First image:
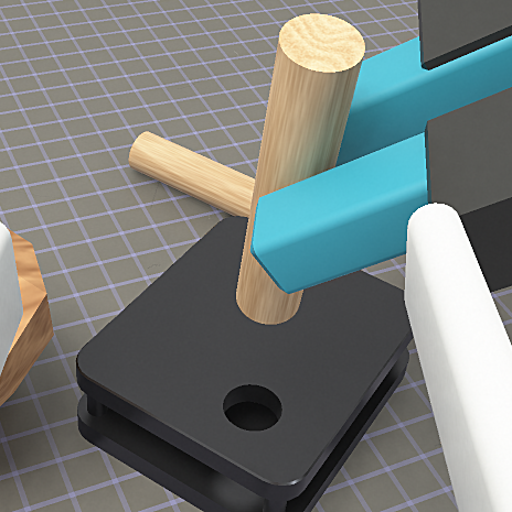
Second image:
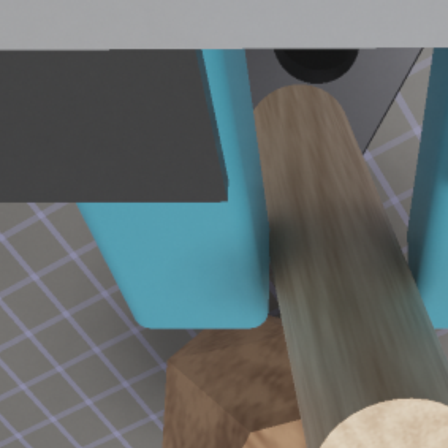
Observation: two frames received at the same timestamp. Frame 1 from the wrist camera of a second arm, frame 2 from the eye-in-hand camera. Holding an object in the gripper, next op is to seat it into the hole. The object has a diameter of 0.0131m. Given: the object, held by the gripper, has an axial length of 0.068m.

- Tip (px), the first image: (268, 297)
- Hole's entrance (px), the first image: (252, 407)
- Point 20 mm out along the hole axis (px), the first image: (261, 346)
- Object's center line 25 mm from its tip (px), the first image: (284, 220)
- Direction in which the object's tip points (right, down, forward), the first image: [-0.11, 0.62, 0.78]
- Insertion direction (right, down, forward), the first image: [-0.09, 0.76, 0.64]
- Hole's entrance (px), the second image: (316, 41)
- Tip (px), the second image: (297, 134)
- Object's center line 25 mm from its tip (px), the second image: (323, 220)
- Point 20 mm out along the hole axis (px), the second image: (306, 90)
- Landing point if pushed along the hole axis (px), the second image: (316, 42)
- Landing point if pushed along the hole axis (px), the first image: (252, 407)
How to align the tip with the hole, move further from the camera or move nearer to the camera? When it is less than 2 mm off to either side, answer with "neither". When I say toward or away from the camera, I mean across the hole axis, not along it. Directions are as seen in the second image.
neither
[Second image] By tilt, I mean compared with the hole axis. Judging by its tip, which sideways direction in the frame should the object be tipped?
Right
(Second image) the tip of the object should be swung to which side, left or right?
right
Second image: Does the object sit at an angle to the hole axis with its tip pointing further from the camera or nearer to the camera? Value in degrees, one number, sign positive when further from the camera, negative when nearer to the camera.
4
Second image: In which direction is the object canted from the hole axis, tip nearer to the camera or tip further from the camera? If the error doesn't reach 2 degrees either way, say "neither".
Further
